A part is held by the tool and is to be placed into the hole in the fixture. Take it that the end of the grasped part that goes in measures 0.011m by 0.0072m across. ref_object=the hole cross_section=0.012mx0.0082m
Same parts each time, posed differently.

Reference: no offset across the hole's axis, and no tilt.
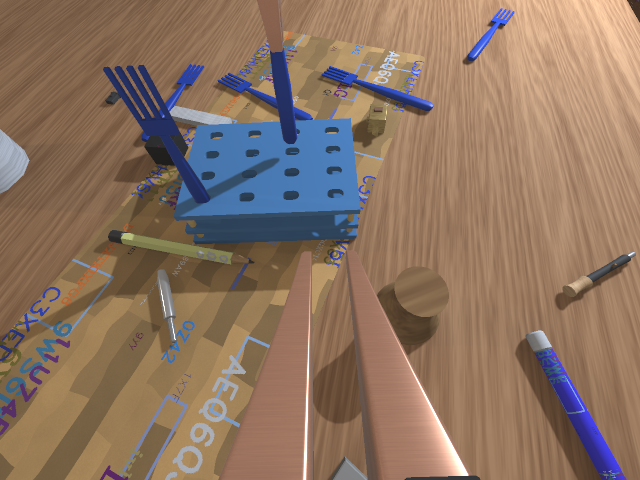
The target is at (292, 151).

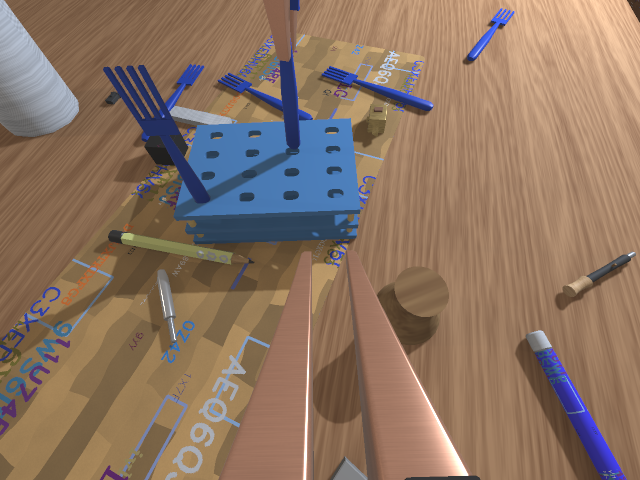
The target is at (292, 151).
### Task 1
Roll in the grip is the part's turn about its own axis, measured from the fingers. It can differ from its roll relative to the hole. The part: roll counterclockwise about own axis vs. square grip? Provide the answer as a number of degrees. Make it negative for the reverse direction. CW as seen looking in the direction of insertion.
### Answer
0
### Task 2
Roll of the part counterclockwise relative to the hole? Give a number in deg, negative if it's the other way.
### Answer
-16
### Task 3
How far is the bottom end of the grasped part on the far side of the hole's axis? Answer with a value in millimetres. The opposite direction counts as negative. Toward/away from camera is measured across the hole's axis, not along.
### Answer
0
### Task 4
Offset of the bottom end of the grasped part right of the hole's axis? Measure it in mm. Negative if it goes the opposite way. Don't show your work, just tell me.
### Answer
2
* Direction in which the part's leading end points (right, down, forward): [0.00, 0.50, 0.86]

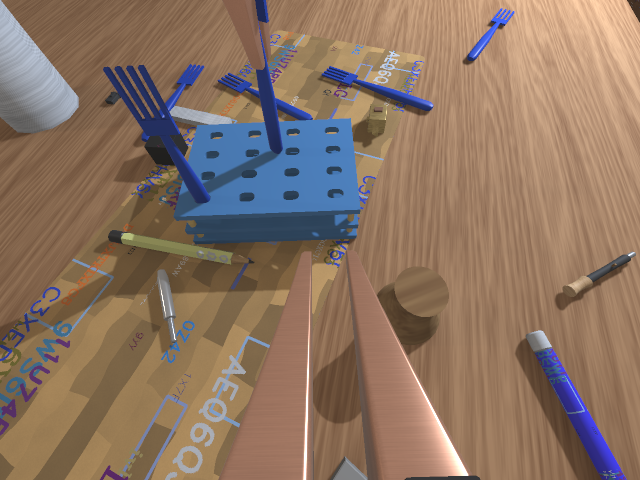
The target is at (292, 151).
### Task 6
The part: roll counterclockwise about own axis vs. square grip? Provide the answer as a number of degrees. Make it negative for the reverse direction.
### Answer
-11
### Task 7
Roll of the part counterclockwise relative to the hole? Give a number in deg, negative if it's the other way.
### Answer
-30
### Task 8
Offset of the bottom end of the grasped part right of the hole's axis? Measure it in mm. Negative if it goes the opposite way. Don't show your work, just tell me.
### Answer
-12
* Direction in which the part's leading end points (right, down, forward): [0.02, 0.49, 0.87]

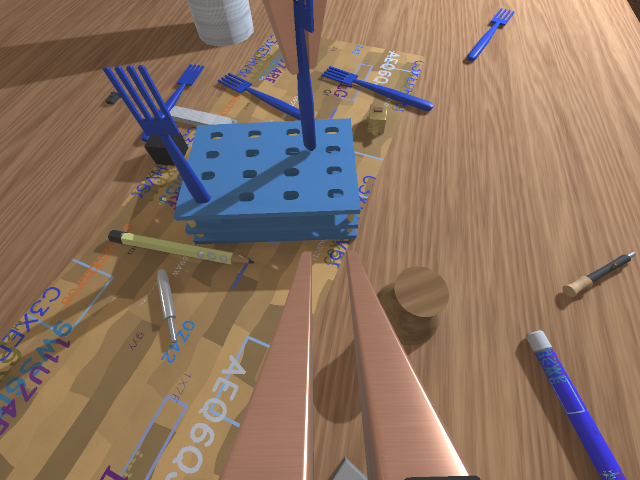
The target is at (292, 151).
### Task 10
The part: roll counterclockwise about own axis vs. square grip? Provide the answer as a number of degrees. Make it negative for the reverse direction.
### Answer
20
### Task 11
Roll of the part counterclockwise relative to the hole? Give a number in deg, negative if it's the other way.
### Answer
-42
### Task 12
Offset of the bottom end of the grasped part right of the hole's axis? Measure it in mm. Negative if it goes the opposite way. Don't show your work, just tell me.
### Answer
14
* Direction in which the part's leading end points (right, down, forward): [0.04, 0.38, 0.93]

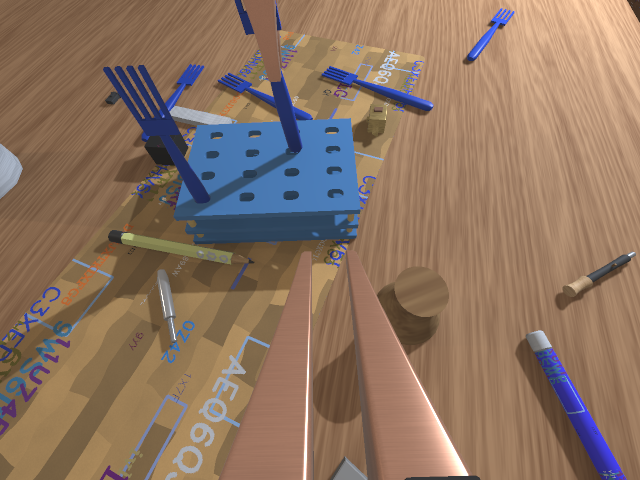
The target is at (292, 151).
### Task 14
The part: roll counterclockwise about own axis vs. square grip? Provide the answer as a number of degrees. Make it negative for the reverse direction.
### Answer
0
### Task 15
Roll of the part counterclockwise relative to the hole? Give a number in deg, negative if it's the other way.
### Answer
0
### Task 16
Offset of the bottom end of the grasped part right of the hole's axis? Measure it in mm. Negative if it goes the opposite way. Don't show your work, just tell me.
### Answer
4
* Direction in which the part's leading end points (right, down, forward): [0.11, 0.37, 0.92]

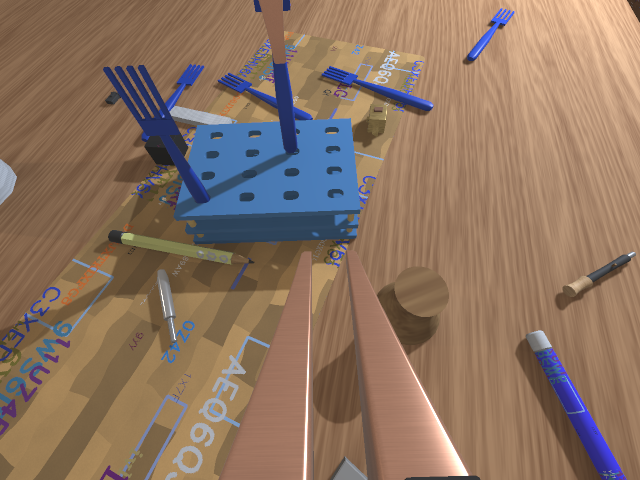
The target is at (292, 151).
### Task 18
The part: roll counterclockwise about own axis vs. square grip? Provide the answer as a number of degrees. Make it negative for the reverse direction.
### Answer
-4
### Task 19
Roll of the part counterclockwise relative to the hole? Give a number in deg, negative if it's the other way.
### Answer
1
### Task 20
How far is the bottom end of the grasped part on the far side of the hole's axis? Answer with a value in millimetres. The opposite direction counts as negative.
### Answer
-2
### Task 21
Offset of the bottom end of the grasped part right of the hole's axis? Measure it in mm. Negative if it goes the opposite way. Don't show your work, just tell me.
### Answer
-1
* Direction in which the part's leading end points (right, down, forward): [0.03, 0.54, 0.84]
